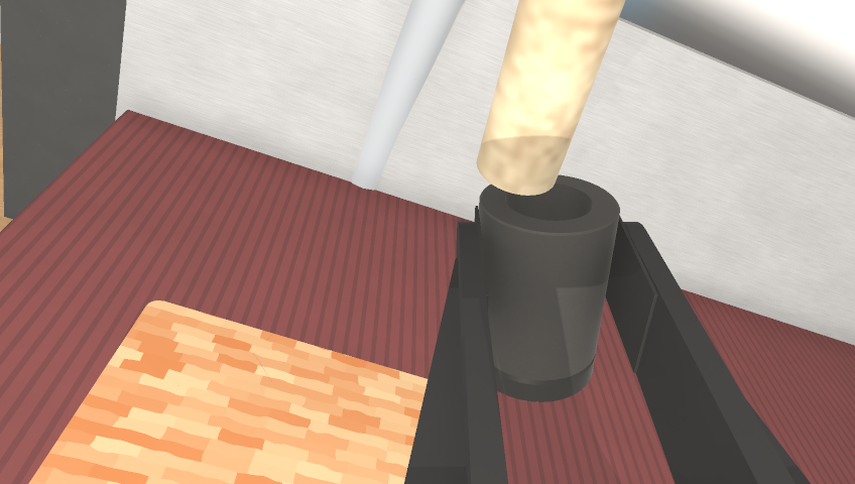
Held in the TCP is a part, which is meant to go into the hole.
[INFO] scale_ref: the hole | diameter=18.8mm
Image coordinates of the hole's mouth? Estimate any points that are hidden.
[548, 200]

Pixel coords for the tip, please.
[516, 169]

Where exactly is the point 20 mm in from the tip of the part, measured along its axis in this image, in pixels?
[543, 84]

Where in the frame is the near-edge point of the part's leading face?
[511, 192]

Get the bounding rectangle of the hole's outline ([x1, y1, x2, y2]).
[505, 182, 592, 220]

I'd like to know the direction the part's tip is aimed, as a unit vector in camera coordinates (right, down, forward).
[-0.17, 0.72, 0.67]

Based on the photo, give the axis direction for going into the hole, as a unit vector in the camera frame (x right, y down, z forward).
[0.00, 0.87, 0.49]

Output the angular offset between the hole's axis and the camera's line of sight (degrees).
65°

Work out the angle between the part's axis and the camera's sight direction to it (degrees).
56°

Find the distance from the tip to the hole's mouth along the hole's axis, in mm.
7.2 mm

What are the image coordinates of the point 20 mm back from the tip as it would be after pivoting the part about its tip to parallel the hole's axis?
[523, 73]

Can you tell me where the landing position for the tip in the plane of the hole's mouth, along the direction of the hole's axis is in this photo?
[513, 199]

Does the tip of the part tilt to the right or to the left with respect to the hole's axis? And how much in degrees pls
left, 12°

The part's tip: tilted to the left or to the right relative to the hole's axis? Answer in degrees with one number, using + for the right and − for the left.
-12

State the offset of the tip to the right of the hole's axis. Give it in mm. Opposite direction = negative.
-7.4

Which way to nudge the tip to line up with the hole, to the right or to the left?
right

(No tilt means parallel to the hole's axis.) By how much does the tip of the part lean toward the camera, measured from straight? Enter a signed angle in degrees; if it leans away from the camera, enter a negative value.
-12°
